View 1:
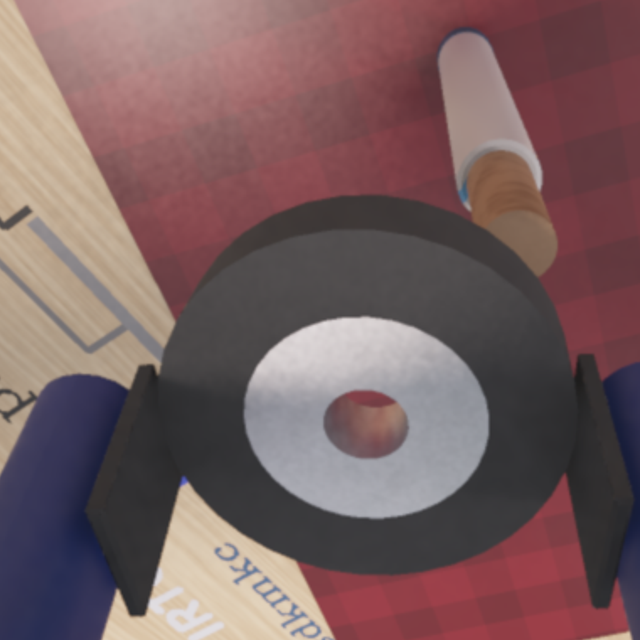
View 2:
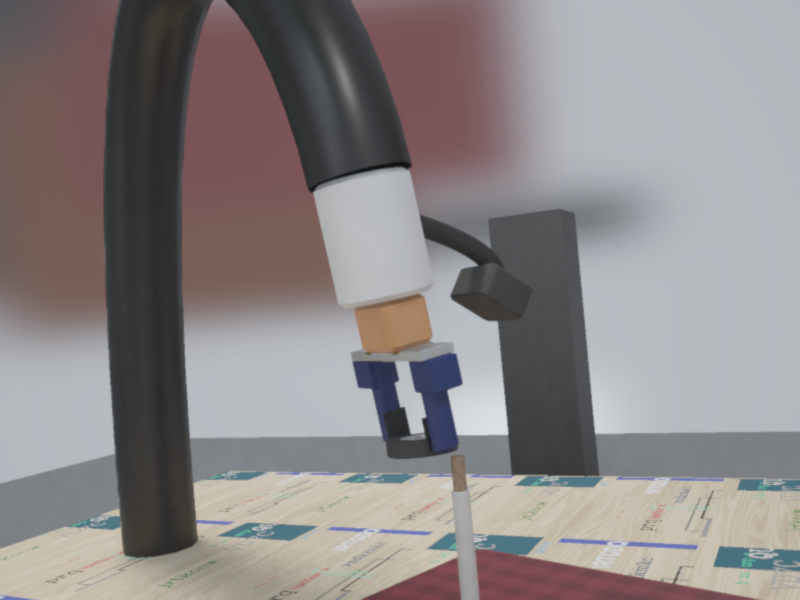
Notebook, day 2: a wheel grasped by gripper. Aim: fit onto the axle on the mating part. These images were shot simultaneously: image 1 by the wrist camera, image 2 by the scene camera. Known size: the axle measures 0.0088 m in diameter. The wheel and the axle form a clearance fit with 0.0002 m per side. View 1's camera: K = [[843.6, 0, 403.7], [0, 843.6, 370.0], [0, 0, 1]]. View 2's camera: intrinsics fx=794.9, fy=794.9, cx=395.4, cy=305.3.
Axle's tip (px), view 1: x=517, y=247
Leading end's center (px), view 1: x=373, y=375
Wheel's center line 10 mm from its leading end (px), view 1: x=366, y=424
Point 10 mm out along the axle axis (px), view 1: x=528, y=288
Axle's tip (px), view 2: x=457, y=456
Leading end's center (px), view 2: x=422, y=452
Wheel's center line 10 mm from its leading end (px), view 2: x=420, y=436
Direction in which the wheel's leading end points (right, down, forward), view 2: [0.12, 0.99, -0.05]
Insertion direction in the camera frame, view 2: [0.09, 1.00, -0.01]
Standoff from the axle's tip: 2.8 mm
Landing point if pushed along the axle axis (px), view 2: x=423, y=457
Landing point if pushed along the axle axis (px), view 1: x=374, y=362

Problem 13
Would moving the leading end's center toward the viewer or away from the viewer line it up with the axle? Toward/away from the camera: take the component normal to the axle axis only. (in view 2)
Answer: Toward

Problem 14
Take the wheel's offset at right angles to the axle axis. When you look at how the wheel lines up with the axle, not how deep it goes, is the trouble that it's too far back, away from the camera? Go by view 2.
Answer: Yes

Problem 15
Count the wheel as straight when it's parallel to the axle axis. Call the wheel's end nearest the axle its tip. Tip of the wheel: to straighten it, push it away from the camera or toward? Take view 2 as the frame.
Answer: Away

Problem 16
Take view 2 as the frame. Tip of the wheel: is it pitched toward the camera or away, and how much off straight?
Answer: Toward, 3°

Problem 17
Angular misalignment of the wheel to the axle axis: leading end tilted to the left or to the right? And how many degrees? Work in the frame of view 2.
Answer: Right, 2°

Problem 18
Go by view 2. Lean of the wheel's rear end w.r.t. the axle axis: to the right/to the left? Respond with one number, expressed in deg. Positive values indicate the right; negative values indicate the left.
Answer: -2

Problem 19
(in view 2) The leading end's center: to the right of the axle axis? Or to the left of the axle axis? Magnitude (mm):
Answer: Left, 21.2 mm

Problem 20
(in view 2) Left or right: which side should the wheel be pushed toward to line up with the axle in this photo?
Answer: right

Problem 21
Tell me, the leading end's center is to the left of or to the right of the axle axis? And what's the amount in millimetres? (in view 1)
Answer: Left, 17.6 mm

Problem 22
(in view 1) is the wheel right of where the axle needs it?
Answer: no

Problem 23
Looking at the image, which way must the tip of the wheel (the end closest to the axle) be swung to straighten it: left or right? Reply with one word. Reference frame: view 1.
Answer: left

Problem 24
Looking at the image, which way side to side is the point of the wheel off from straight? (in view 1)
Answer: Right

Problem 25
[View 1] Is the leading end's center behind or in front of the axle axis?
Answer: Behind
